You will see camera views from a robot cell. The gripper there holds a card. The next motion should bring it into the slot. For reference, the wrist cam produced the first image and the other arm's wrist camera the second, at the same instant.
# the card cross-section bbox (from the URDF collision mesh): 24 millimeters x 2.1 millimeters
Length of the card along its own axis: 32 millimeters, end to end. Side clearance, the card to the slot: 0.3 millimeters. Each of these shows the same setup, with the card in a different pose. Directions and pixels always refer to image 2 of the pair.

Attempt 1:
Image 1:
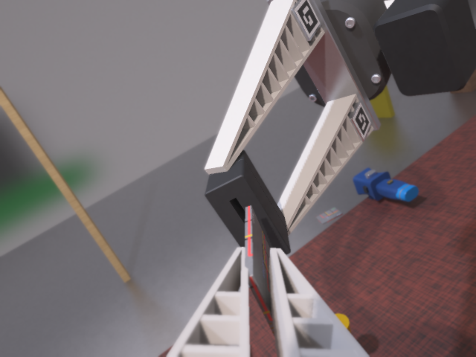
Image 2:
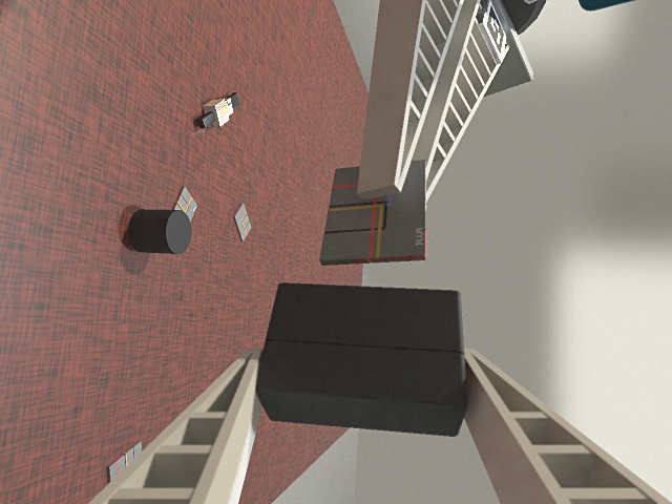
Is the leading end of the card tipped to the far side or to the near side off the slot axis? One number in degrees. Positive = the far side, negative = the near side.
0
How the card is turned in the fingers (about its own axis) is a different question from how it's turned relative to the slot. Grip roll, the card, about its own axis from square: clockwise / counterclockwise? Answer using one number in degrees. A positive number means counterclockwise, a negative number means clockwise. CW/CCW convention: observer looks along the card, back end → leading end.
22
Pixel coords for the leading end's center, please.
(371, 260)
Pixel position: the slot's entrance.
(368, 306)

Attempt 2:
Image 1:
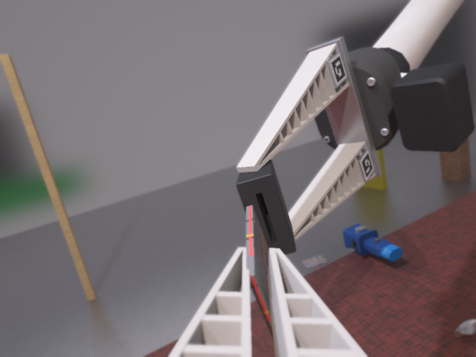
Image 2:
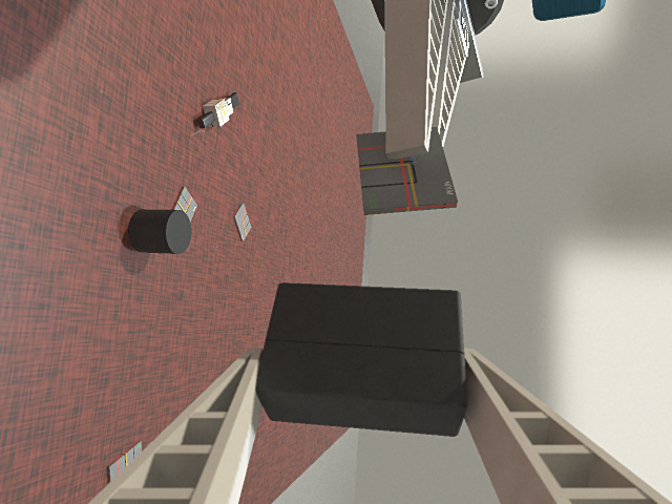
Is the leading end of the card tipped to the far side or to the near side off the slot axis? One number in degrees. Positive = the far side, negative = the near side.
0
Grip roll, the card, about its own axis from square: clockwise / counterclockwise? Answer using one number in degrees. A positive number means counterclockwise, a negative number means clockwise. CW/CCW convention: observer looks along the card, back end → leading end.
20
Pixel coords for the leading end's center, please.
(410, 209)
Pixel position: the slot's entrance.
(368, 306)

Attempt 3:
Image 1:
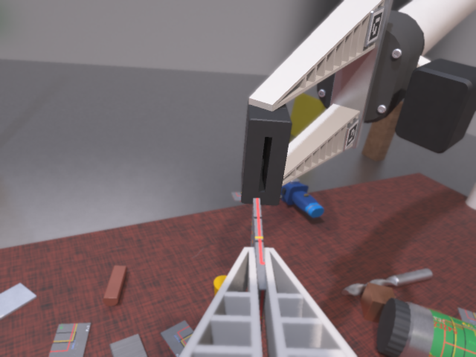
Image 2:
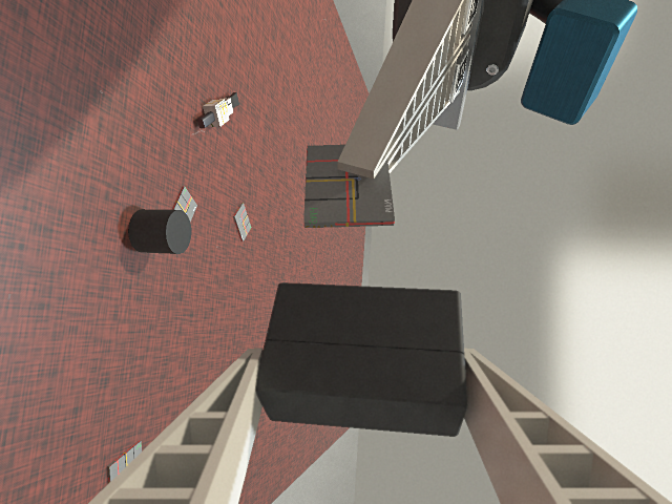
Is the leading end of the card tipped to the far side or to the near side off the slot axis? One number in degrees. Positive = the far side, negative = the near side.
0
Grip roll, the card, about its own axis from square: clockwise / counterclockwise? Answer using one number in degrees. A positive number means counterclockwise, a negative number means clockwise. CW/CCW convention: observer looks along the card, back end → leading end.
0
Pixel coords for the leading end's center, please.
(349, 224)
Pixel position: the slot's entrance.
(368, 306)

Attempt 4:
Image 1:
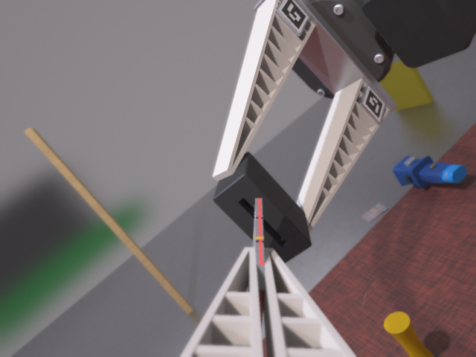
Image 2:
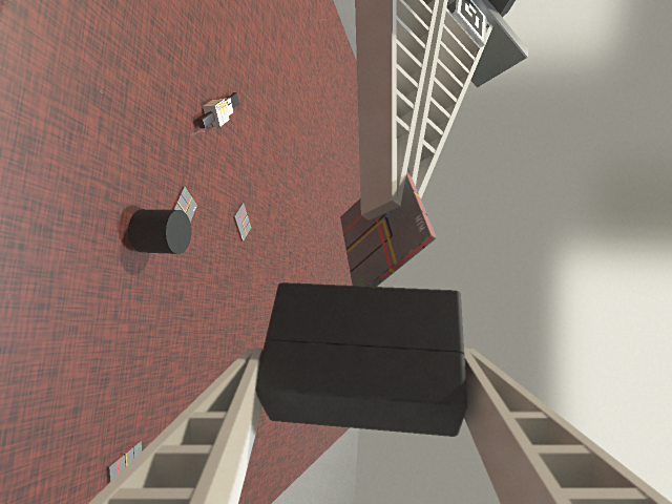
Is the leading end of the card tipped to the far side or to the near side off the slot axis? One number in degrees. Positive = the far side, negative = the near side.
-10
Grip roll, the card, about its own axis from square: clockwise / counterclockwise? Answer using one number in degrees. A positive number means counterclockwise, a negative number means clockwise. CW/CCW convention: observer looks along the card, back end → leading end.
0
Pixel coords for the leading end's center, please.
(393, 269)
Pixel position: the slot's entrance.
(368, 306)
